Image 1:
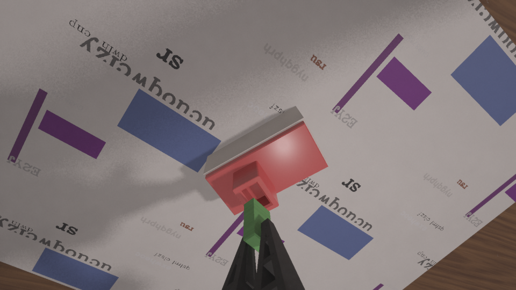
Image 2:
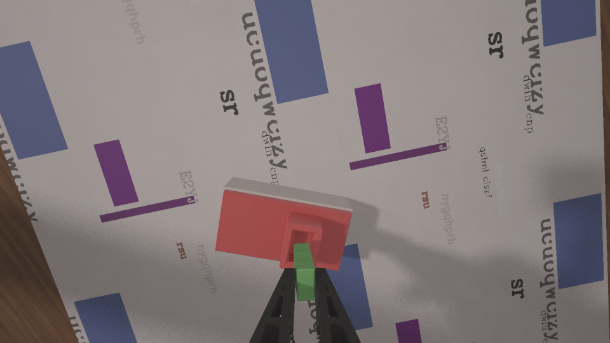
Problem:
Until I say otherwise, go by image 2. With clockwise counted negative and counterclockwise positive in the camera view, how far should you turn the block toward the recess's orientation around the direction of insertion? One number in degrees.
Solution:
-10.8°
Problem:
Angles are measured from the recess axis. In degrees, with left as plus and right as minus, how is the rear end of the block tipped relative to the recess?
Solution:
-3.5°
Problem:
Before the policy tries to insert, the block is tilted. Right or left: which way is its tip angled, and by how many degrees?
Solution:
Left, 3.5 degrees
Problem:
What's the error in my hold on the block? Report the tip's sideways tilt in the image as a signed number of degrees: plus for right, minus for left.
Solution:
-3.5°
